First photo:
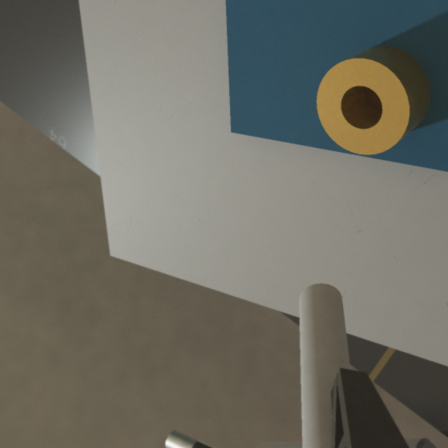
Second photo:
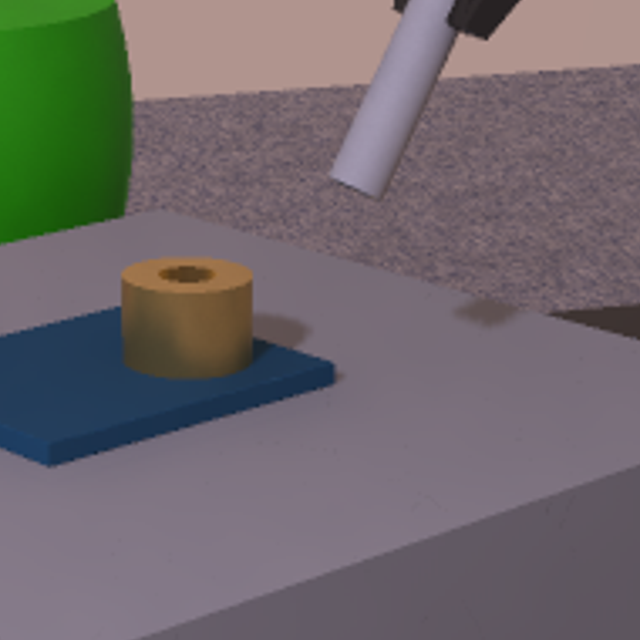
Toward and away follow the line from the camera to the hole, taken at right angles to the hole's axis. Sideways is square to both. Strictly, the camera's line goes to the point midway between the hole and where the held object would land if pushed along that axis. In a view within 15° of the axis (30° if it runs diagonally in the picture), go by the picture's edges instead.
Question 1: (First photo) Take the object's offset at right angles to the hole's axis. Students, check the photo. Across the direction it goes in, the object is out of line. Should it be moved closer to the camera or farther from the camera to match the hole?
Closer

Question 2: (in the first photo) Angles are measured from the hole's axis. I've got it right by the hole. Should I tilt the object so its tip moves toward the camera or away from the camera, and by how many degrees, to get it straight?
Tip toward the camera, 15°

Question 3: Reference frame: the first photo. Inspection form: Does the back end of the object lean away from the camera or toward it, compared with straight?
The back end leans 15° toward the camera.

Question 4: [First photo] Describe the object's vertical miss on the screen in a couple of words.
Too far down

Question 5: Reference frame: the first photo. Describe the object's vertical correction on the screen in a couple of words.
Move it up

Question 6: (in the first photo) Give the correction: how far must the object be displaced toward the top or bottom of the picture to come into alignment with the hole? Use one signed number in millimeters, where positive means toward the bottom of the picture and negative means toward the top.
-25.2 mm

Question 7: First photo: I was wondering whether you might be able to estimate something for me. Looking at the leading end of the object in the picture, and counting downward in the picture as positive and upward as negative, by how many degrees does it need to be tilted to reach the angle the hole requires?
+26°
